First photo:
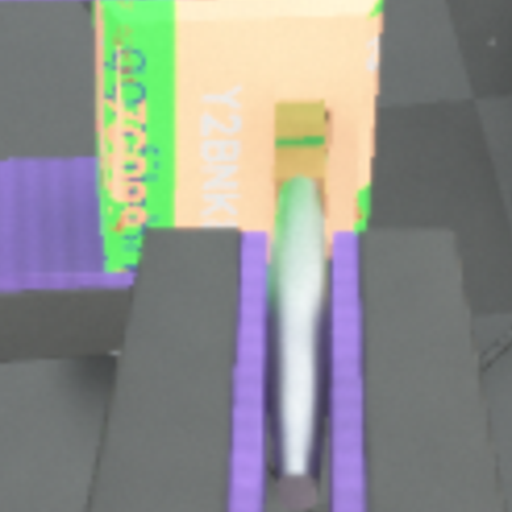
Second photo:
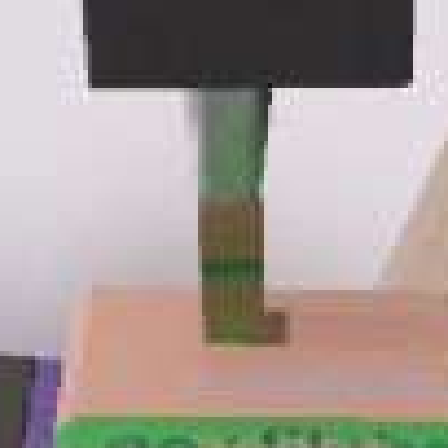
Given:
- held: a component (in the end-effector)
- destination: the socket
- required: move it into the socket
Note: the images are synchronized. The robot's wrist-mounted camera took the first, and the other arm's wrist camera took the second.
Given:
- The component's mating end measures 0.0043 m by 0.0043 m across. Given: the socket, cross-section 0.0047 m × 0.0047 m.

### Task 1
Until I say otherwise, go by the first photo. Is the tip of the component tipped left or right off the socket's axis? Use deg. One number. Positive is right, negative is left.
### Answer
8
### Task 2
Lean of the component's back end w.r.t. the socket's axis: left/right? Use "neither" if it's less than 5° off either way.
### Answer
Left
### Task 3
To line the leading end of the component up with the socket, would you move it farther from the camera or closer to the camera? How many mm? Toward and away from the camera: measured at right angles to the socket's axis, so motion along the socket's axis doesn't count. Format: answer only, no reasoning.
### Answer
Farther, 2 mm
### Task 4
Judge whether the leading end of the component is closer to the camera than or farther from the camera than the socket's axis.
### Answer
Closer
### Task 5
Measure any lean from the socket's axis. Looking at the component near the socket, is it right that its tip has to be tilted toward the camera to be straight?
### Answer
Yes
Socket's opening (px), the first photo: x=304, y=133
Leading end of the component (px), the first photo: x=301, y=120
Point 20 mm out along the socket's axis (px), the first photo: x=338, y=266
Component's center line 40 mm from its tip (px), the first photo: x=297, y=409
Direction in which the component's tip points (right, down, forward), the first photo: [-0.01, -0.55, 0.83]
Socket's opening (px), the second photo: x=254, y=325
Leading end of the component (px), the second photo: x=231, y=323
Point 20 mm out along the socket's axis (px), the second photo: x=257, y=74
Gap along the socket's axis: 0 mm
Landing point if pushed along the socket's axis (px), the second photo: x=231, y=328
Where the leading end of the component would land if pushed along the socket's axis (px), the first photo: x=300, y=117
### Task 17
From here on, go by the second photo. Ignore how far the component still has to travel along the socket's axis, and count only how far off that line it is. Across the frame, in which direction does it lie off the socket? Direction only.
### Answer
left
